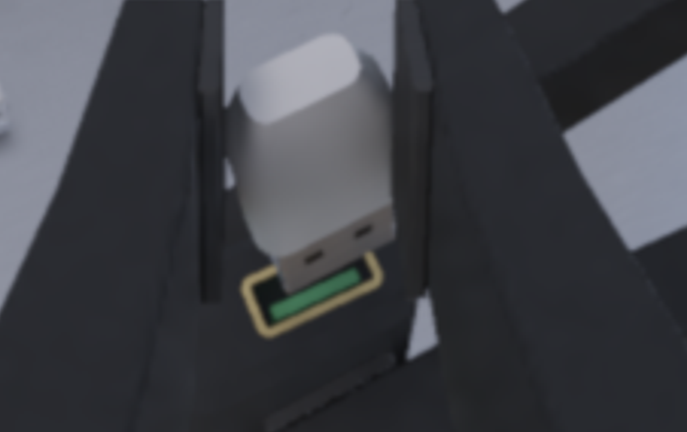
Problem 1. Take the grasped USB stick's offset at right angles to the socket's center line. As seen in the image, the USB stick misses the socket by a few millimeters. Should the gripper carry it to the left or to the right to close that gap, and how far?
To the left, 1.8 mm
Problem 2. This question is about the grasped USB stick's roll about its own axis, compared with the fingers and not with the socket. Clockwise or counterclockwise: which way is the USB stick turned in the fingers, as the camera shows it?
counterclockwise
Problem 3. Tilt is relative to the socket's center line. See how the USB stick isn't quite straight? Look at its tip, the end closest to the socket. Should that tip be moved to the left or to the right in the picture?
Left
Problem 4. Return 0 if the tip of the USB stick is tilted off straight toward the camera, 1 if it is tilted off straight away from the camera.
1
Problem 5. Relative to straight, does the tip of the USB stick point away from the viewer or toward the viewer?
away
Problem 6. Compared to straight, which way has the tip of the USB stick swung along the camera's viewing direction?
Away from the camera
